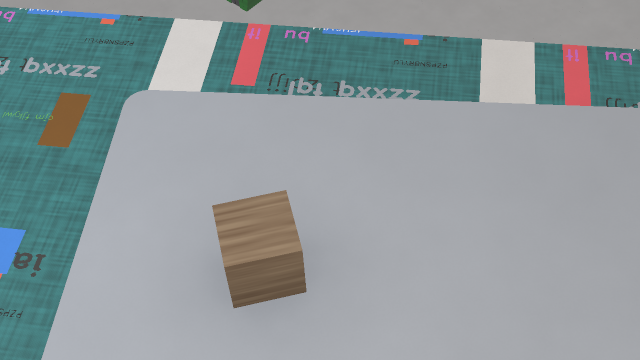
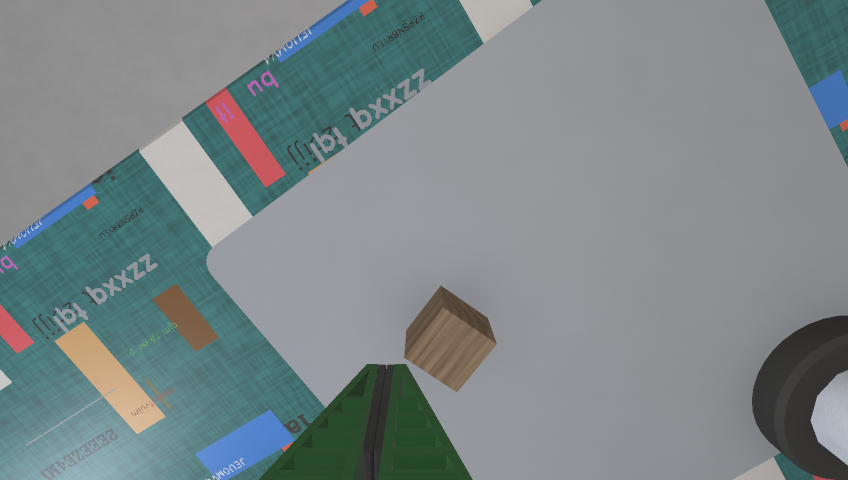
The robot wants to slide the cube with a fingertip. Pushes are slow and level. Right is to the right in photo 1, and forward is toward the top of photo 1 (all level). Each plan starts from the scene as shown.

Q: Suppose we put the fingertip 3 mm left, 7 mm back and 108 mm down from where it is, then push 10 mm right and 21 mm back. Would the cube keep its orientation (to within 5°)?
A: No

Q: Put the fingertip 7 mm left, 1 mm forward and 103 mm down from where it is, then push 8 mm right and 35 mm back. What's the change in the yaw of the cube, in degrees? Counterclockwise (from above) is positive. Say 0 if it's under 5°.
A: -35

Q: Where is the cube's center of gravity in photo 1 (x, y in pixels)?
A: [259, 249]

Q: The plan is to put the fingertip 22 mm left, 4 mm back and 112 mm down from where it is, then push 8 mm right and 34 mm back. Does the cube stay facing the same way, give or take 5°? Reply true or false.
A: false

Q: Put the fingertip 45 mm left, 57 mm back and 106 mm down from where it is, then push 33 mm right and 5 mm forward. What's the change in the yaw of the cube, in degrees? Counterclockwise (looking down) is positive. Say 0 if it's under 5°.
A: 33

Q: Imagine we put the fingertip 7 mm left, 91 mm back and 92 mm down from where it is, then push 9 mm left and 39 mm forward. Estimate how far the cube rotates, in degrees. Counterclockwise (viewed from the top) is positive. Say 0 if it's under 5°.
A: -31

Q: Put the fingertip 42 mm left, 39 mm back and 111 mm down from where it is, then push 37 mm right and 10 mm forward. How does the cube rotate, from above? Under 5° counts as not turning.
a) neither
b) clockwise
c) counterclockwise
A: b

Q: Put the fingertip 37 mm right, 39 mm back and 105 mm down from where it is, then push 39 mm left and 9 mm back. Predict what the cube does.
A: It slides, and turns clockwise by about 35° (seen from above).
